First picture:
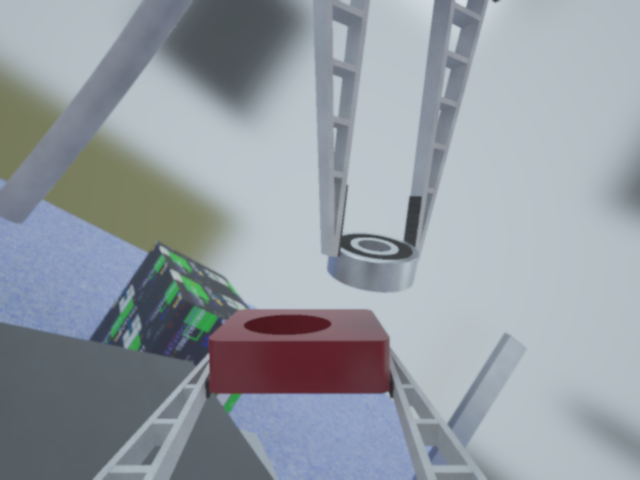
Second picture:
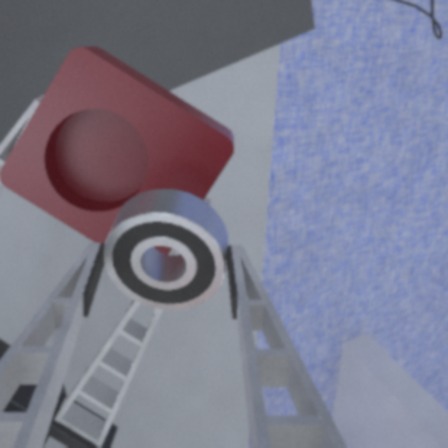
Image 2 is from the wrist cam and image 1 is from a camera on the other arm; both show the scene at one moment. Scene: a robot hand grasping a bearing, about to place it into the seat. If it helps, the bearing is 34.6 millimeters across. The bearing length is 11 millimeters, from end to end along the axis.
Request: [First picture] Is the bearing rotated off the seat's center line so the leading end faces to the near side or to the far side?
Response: Far side

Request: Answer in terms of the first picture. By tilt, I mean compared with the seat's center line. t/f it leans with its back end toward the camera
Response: true

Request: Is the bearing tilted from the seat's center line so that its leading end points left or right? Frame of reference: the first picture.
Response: Left

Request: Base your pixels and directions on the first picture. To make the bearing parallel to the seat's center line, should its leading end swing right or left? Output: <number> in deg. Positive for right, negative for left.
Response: +7

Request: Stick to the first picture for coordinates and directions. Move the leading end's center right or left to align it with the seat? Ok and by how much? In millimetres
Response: Left, 33 mm

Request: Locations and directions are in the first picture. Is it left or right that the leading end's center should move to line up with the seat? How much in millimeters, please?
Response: Left, 33 mm

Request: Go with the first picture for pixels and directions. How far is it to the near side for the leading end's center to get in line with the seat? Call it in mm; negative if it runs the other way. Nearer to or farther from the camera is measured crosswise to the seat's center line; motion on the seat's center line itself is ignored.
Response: 0

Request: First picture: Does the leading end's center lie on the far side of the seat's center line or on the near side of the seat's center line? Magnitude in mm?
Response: 0 mm

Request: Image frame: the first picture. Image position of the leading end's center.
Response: [369, 272]

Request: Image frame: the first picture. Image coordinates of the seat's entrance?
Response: [288, 323]

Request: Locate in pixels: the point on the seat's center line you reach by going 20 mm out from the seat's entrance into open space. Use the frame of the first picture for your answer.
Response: [287, 273]

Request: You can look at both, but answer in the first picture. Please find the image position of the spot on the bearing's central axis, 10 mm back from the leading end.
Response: [373, 249]

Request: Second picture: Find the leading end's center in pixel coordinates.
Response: [170, 237]

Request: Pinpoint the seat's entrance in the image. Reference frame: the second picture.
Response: [95, 160]

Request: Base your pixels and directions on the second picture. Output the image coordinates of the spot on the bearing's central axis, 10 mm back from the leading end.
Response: [164, 260]

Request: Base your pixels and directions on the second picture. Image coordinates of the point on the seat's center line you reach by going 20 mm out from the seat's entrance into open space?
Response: [79, 176]

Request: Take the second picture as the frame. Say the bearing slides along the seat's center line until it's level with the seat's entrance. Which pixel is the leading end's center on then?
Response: [177, 215]

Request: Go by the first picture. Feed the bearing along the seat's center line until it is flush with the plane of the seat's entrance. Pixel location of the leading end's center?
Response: [369, 324]

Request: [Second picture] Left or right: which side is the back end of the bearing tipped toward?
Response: Left

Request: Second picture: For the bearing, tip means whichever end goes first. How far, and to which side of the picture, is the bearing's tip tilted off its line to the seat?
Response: 4° to the right

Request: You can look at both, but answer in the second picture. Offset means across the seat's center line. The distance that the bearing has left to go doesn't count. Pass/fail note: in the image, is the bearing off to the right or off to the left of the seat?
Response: Off to the right
